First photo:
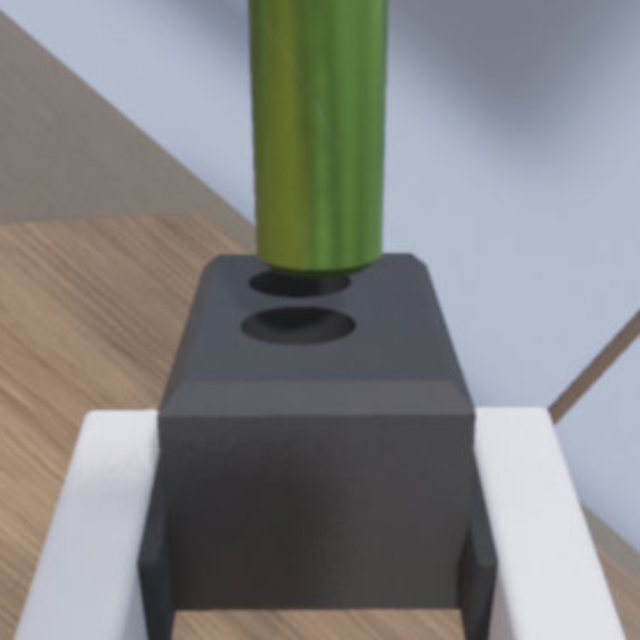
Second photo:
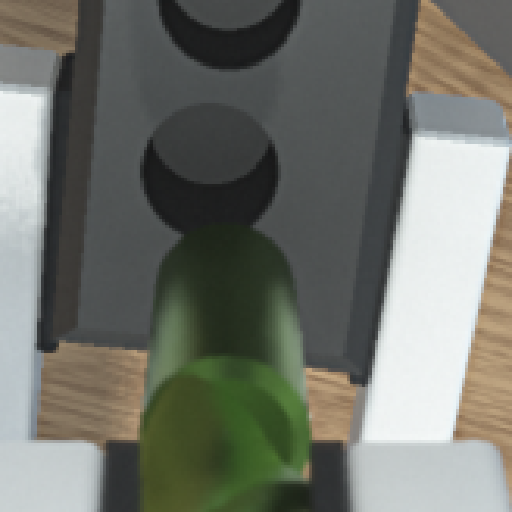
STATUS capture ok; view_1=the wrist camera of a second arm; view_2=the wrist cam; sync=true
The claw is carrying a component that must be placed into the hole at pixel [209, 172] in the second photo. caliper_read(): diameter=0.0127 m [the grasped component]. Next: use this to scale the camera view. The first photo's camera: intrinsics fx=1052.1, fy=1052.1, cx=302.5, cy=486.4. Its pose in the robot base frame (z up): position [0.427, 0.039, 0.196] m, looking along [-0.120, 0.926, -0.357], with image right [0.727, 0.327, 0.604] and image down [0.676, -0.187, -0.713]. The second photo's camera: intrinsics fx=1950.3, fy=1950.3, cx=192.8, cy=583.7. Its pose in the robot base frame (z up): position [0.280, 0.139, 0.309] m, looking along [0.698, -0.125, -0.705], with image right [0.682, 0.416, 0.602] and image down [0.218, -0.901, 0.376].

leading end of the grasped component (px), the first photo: [319, 263]
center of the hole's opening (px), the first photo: [298, 324]
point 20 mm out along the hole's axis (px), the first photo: [295, 139]
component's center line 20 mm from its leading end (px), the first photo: [318, 49]
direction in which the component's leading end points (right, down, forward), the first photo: [0.01, 0.88, 0.47]
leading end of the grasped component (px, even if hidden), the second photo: [225, 287]
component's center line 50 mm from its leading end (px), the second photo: [225, 500]
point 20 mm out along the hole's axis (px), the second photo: [208, 228]
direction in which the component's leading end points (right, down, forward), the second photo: [0.01, -0.43, 0.90]
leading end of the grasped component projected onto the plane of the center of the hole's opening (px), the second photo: [225, 259]
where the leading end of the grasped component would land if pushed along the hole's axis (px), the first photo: [319, 350]

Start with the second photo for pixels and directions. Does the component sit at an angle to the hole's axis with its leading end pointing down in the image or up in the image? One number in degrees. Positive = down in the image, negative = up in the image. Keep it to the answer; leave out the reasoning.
0.0

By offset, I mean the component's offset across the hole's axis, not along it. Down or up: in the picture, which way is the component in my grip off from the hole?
down

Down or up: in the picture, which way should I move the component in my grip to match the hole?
up

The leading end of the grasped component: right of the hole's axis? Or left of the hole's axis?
right
